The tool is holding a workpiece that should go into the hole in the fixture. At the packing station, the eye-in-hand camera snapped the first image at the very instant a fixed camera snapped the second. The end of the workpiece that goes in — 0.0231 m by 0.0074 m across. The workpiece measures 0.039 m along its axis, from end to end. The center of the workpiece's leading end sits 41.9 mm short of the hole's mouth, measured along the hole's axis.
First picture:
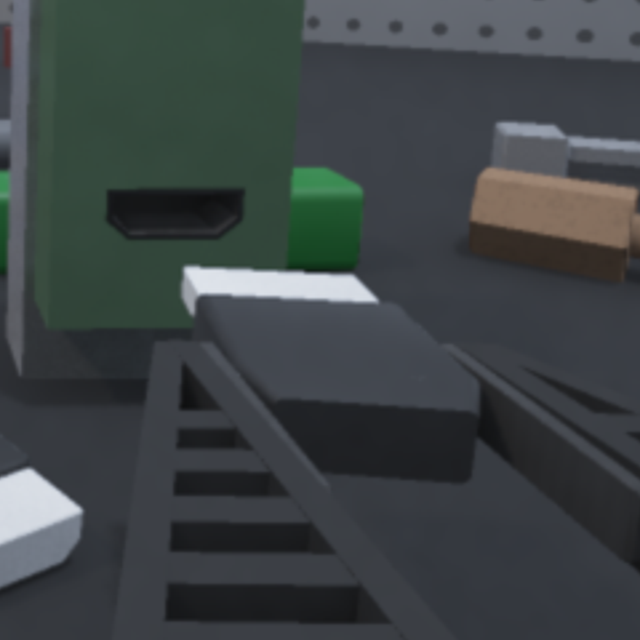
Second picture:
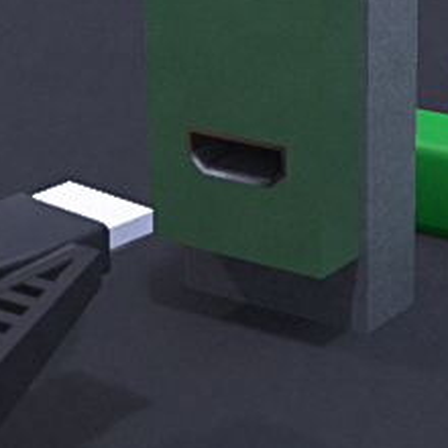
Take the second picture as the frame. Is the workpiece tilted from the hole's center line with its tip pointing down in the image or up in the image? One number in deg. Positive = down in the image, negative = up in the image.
4
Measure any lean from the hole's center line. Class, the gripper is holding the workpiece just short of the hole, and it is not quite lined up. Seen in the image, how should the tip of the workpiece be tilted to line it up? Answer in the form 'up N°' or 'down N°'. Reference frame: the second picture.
up 4°
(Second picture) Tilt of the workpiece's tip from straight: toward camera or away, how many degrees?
Toward, 6°
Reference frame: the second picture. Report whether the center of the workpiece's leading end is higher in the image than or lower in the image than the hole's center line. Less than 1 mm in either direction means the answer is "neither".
Higher
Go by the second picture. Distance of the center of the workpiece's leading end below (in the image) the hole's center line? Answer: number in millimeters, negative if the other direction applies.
-2
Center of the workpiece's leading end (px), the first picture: (264, 295)
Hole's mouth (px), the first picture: (174, 214)
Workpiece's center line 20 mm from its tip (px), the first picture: (311, 358)
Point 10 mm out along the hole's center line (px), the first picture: (192, 231)
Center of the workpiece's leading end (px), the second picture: (112, 213)
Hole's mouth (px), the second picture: (235, 158)
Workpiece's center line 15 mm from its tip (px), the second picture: (57, 235)
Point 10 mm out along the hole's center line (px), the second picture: (208, 172)
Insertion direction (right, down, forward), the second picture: [0.57, -0.34, 0.75]
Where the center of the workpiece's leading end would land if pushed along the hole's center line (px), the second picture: (233, 151)
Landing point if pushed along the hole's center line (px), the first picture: (171, 207)
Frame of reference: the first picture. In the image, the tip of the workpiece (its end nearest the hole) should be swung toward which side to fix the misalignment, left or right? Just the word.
left
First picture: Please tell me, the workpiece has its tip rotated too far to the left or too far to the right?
Too far to the right.
